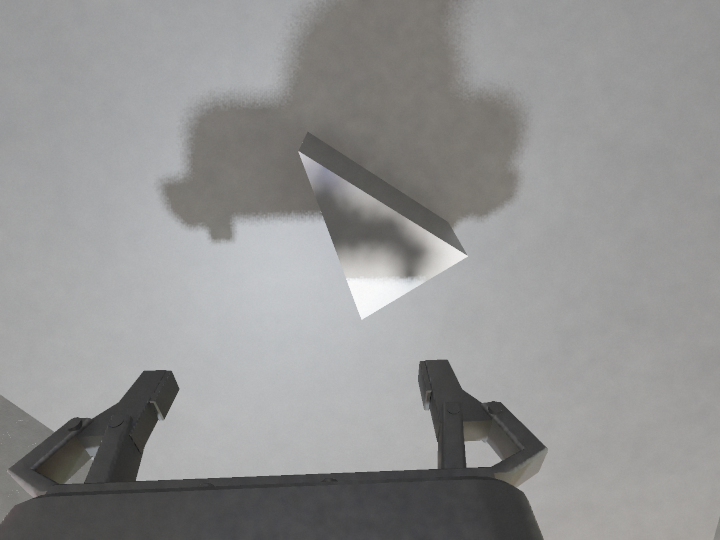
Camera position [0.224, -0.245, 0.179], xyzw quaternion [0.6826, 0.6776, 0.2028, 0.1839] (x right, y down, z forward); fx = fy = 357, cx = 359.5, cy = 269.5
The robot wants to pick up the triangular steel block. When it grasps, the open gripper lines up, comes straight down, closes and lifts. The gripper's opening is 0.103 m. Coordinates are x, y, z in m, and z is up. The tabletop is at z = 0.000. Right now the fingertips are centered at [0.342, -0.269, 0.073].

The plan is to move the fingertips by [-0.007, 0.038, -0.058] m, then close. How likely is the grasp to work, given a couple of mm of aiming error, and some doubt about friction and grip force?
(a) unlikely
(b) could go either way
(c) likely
a

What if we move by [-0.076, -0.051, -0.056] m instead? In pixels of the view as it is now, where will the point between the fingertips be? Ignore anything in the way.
[183, 160]

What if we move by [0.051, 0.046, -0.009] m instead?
[396, 426]
